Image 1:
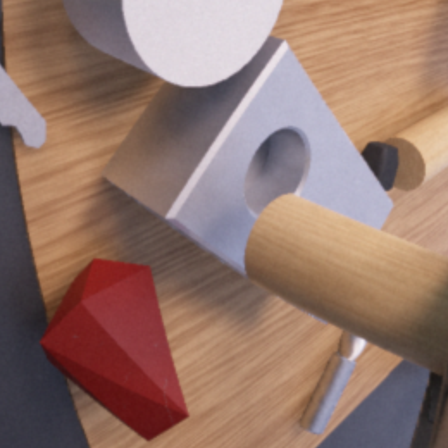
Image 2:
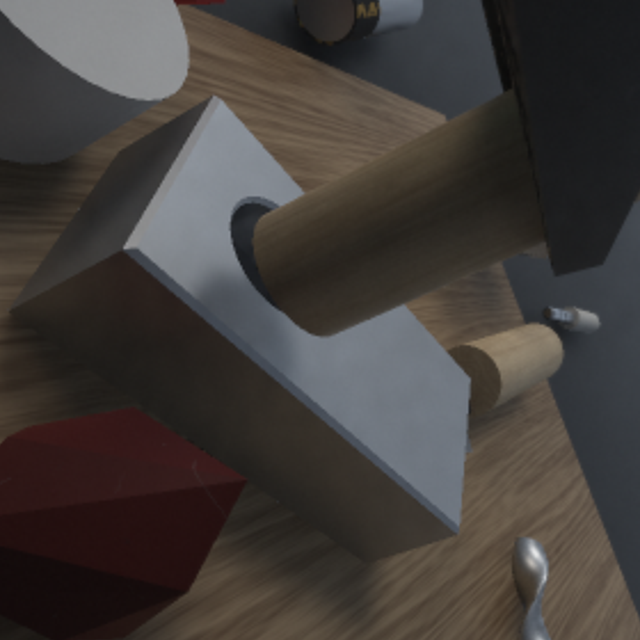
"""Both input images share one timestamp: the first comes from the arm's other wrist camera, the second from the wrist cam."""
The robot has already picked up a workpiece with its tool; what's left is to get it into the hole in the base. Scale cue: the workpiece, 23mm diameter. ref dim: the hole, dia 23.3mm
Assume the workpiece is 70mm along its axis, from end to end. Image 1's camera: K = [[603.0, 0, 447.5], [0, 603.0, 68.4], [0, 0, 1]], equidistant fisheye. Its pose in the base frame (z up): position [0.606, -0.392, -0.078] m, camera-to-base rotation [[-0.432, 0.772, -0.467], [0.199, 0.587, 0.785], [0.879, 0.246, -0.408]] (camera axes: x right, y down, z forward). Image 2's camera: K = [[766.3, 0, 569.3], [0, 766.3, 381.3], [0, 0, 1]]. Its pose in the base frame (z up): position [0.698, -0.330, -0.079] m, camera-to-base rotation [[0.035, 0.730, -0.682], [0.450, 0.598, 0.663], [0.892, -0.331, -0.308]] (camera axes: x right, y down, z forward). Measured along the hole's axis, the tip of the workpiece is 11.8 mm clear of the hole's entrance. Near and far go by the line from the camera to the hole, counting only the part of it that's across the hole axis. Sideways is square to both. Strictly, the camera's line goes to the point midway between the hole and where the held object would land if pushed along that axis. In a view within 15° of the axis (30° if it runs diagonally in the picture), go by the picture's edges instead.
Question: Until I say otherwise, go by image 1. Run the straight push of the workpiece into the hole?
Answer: No. Shift the workpiece 14.6 mm toward the top of the picture and 5.6 mm away from the viewer. Then guide it straight in.
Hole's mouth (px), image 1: (279, 174)
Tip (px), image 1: (277, 240)
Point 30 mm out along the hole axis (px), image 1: (378, 218)
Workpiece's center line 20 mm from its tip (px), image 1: (349, 274)
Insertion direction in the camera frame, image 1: [-0.88, -0.25, 0.41]
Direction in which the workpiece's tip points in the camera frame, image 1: [-0.89, -0.24, 0.38]
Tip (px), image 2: (302, 275)
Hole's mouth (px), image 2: (281, 257)
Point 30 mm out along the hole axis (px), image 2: (409, 194)
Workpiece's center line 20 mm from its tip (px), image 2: (399, 229)
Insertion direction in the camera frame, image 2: [-0.89, 0.33, 0.31]
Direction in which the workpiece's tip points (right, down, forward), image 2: [-0.90, 0.34, 0.28]
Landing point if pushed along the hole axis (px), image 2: (250, 299)
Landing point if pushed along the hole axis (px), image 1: (241, 221)
